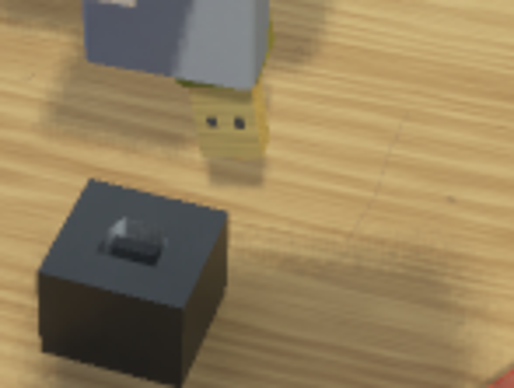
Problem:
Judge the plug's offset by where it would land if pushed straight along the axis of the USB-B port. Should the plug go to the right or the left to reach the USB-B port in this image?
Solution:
The left
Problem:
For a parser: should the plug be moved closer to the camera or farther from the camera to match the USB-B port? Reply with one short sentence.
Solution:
It should be moved farther from the camera.
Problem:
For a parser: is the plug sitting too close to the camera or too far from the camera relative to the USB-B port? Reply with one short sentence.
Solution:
It is too close to the camera.
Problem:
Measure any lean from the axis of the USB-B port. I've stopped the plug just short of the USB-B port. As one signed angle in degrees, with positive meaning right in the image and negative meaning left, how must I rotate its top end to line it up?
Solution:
10°
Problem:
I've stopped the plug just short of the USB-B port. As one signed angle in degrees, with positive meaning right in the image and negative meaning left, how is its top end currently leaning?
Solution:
-10°
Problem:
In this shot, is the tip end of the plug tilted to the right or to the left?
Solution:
It's tilted to the right.
